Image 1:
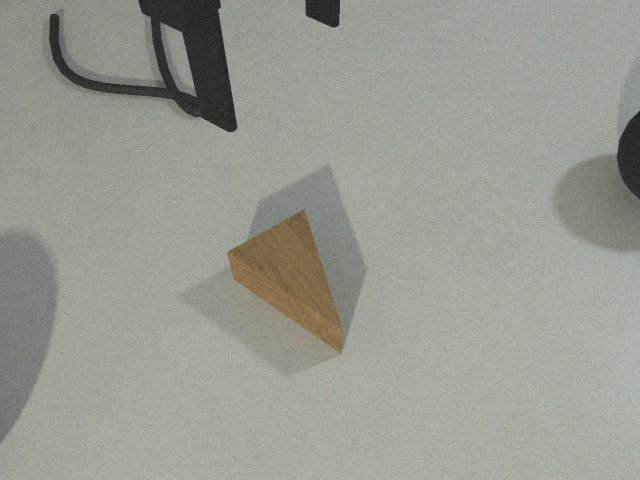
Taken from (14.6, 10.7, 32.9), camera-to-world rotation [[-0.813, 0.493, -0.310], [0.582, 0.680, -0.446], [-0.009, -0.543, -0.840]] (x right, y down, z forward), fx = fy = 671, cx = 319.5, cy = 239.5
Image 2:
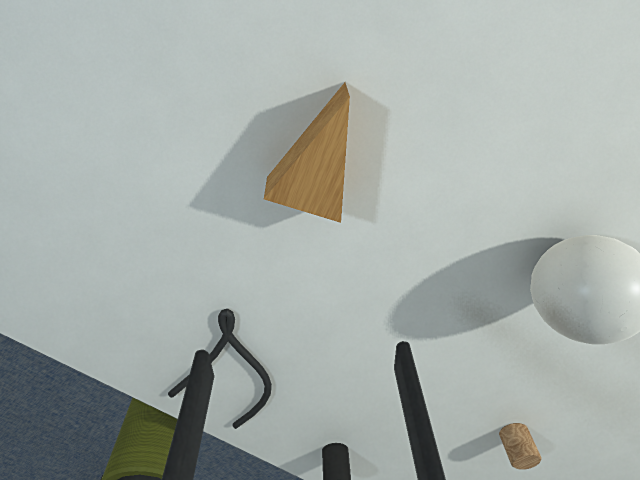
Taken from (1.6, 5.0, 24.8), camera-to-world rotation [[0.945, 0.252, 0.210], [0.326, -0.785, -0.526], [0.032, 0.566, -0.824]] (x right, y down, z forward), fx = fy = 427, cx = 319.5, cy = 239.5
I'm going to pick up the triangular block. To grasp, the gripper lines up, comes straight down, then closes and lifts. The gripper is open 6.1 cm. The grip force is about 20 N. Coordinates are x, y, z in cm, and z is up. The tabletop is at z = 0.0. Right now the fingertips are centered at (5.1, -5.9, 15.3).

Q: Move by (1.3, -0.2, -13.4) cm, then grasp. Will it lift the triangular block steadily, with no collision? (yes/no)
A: no
